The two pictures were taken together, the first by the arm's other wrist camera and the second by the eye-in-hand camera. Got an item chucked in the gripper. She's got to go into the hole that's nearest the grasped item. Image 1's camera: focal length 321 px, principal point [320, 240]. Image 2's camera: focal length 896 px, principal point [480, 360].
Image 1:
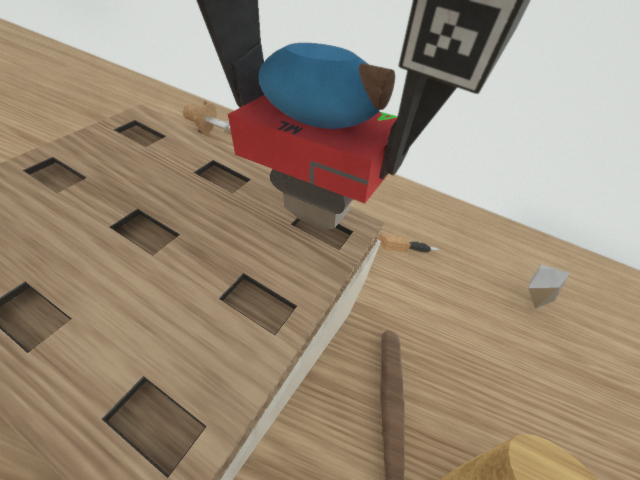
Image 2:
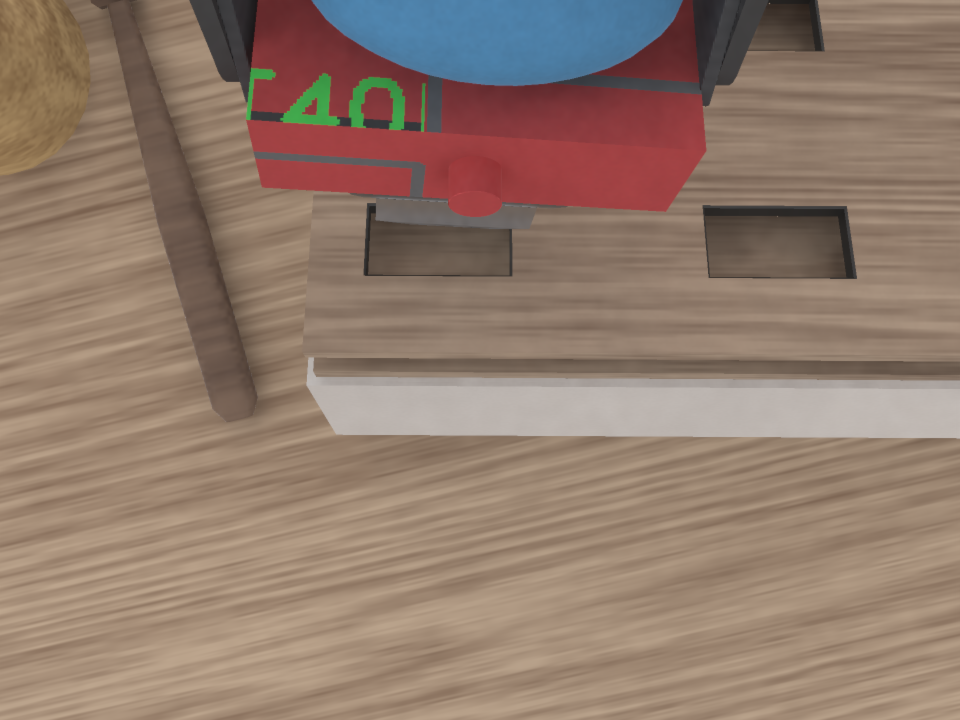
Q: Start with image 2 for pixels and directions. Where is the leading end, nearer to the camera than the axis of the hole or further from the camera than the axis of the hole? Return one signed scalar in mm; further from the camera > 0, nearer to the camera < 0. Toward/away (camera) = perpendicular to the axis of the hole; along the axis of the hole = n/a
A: 2.7
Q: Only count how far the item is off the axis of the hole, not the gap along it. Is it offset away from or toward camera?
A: Away
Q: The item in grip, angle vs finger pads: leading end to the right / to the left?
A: Left
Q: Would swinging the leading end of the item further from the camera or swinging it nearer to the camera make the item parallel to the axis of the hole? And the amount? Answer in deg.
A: Nearer, 1°
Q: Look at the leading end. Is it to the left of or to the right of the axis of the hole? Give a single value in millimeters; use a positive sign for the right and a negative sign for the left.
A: 2.4
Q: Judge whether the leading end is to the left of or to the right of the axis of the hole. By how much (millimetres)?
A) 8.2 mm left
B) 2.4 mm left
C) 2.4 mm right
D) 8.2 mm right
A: C
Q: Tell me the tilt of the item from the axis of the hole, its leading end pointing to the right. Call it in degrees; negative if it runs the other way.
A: -6
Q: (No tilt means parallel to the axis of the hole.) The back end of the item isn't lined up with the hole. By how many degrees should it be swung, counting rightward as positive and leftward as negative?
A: -6°
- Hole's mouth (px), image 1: [322, 227]
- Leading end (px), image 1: [316, 219]
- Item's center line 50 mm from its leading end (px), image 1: [319, 109]
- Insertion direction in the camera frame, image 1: [-0.11, 0.65, 0.75]
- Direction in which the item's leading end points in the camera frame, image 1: [-0.02, 0.70, 0.72]
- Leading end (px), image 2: [450, 207]
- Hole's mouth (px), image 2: [438, 239]
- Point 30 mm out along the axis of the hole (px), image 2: [430, 146]
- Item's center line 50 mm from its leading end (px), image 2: [485, 8]
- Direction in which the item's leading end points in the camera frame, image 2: [-0.11, 0.31, 0.94]
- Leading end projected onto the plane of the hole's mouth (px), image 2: [451, 224]
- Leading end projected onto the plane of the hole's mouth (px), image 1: [315, 229]
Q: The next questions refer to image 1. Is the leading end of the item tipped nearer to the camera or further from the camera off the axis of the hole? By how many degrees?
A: Nearer, 3°
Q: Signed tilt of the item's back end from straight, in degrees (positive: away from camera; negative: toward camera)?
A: +3°
